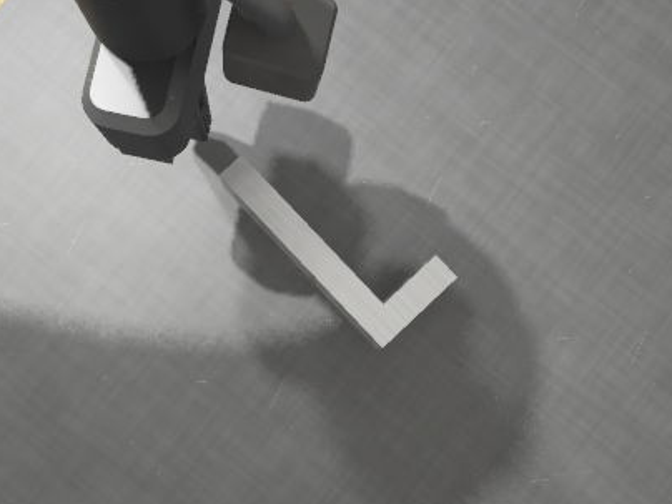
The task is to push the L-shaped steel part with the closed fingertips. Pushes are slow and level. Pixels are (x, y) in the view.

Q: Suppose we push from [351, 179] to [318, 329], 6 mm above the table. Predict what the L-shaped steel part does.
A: It slides, and turns counterclockwise by about 35° (seen from above).
